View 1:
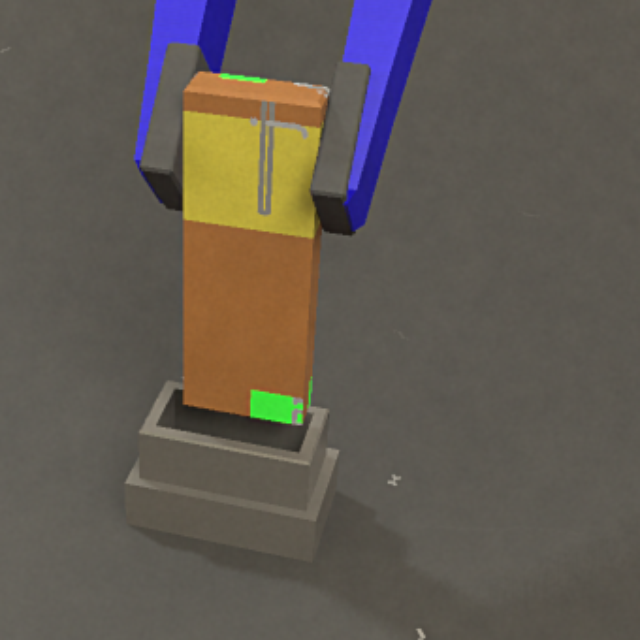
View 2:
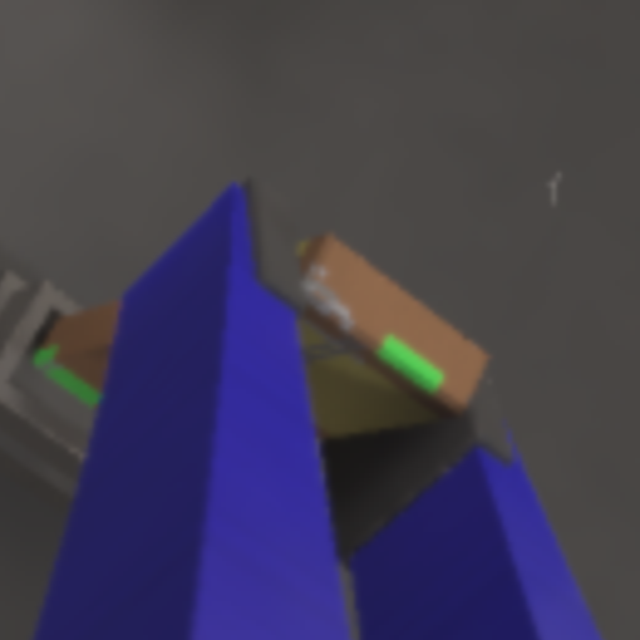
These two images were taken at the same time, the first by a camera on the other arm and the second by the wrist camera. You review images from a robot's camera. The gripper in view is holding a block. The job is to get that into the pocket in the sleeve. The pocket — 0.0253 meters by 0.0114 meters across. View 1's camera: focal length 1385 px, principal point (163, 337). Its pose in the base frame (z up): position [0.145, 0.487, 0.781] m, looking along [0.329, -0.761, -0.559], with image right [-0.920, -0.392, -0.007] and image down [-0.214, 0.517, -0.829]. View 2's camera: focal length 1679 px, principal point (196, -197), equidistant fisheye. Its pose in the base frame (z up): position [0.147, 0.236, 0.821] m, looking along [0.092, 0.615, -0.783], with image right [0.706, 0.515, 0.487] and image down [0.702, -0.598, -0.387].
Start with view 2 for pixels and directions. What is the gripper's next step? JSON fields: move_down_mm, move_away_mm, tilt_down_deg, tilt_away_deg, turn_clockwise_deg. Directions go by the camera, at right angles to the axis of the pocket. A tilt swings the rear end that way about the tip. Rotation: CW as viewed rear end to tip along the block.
{"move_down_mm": 1.5, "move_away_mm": 1.4, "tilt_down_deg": 0, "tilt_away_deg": 0, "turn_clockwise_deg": 0}
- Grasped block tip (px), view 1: (246, 406)
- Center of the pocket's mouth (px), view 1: (235, 419)
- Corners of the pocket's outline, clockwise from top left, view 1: (174, 388), (313, 413), (299, 452), (155, 425)
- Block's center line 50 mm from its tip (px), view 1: (255, 141)
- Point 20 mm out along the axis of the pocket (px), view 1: (237, 323)
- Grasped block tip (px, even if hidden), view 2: (110, 389)
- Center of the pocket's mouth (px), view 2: (110, 402)
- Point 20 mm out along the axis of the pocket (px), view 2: (190, 386)
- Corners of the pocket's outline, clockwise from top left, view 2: (52, 306), (209, 419), (168, 495), (6, 381)
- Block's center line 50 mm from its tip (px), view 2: (345, 338)
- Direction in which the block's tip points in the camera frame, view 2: [-0.49, 0.39, 0.78]
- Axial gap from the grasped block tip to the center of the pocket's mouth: 3.4 mm
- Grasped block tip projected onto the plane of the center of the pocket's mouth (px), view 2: (98, 392)
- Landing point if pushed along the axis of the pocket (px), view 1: (246, 421)
